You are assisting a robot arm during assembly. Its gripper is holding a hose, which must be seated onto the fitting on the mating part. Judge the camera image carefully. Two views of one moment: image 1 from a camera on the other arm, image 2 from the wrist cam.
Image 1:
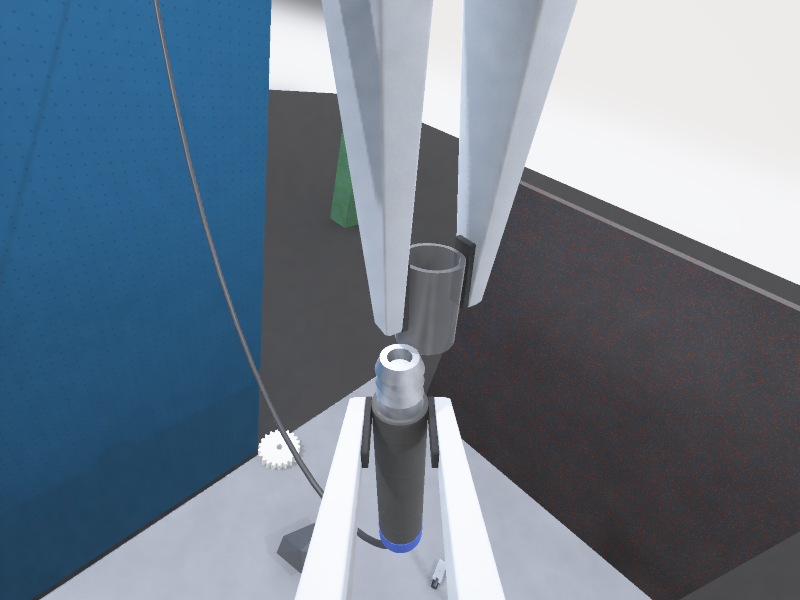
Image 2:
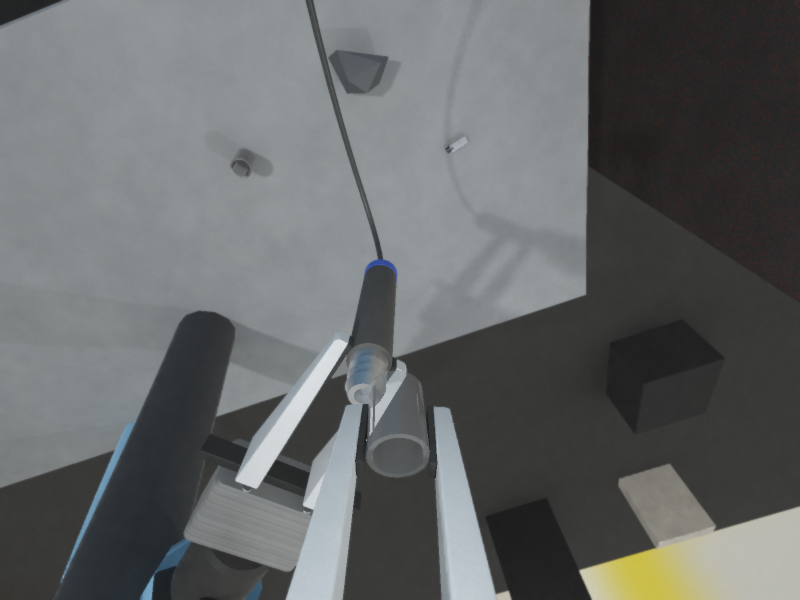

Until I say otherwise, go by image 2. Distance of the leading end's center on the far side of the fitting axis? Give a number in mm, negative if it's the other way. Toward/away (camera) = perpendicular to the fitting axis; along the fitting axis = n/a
-4.9
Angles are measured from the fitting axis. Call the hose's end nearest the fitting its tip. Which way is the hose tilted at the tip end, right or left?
Left
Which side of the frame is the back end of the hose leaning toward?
Right
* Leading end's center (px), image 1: [424, 336]
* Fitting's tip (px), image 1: [399, 356]
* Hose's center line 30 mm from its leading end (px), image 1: [431, 259]
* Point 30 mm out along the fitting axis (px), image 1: [399, 279]
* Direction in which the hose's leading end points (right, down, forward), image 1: [-0.04, 0.84, 0.53]
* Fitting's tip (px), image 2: [364, 396]
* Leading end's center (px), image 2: [395, 390]
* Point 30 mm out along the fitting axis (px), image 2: [355, 459]
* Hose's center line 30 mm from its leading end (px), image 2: [398, 453]
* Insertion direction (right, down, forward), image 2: [0.02, -0.49, 0.87]
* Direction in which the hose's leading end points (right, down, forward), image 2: [-0.04, -0.49, 0.87]
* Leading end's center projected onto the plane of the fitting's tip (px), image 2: [395, 389]
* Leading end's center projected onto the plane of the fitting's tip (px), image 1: [424, 337]
